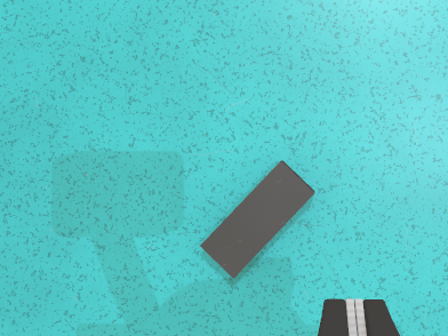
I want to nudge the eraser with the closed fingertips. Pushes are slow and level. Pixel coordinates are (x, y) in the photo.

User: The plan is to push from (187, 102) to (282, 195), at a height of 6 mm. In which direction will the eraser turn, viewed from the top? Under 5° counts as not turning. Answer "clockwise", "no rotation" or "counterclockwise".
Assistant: clockwise
